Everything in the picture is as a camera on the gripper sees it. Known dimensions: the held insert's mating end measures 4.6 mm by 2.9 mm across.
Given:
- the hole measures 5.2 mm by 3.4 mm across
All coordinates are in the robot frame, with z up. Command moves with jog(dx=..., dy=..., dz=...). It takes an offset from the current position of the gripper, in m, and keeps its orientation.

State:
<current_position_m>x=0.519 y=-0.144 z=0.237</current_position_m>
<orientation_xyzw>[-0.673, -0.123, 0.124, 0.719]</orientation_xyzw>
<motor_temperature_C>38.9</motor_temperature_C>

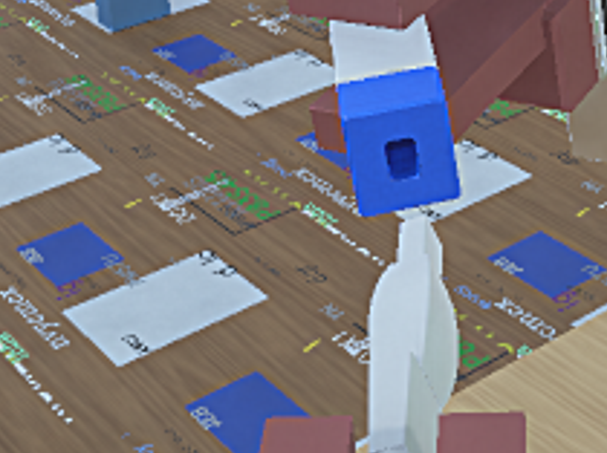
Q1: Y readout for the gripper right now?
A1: -0.144 m
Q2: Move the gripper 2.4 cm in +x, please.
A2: jog(dx=0.024, dy=0.000, dz=0.000)
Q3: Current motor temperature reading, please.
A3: 38.9 C
